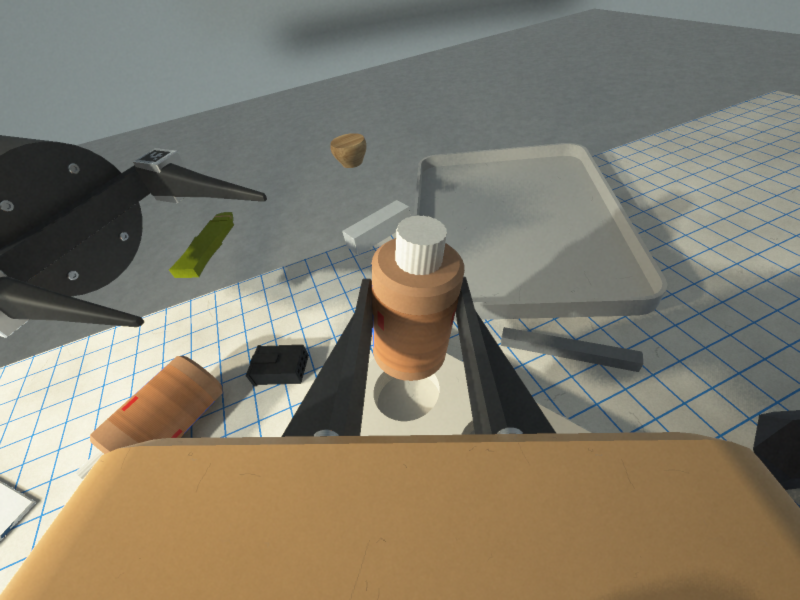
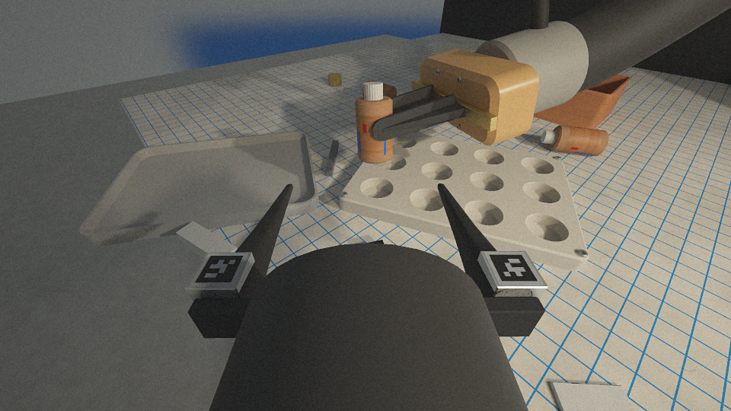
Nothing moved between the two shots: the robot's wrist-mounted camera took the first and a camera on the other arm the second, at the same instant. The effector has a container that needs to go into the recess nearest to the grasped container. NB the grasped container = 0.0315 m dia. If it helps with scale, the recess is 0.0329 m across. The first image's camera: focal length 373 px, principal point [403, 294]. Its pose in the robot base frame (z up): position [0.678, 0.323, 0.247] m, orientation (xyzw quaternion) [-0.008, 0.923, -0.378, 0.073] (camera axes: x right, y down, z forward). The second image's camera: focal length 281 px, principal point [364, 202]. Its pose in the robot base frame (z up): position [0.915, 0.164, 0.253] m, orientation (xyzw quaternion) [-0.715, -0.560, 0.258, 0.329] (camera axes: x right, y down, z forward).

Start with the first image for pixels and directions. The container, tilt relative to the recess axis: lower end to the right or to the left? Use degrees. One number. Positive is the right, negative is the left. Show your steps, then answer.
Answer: Lower end at [409, 351]
50 mm back along its center line: [418, 264]
If it were straight, that would be at [391, 265]
The difference has a component of 25.7 px to the right
At about 2.93 px/mm, that's 25.7 / 2.93 = 8.8 mm
Its tail end leans asin(8.8 / 50) = 10° that way, so its lower end points to the left
So: -10
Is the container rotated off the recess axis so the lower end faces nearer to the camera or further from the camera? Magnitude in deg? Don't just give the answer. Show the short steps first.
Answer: If it were straight, the container would be seen about 37° from end-on
It's seen about 36° from end-on
Its tail end leans 37 - 36 = 1° nearer to the camera, so its lower end points further from the camera
So: further, 1°
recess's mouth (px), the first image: [406, 389]
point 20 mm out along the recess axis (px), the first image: [400, 367]
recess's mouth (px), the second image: [376, 187]
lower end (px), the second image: [375, 157]
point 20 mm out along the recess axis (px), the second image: [377, 170]
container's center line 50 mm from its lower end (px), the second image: [373, 101]
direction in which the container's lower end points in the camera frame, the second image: [0.05, 0.86, 0.51]
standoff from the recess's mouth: 30.8 mm
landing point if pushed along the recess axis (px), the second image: [374, 184]
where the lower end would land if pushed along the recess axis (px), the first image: [416, 388]
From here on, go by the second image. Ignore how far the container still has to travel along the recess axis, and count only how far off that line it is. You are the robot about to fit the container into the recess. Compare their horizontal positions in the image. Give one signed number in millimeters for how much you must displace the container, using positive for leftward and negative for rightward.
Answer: -2.2 mm
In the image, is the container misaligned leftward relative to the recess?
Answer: Yes
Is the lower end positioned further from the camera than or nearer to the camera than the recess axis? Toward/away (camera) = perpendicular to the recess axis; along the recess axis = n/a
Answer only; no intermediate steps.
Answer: further
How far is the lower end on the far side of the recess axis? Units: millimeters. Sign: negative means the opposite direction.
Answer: 4.7
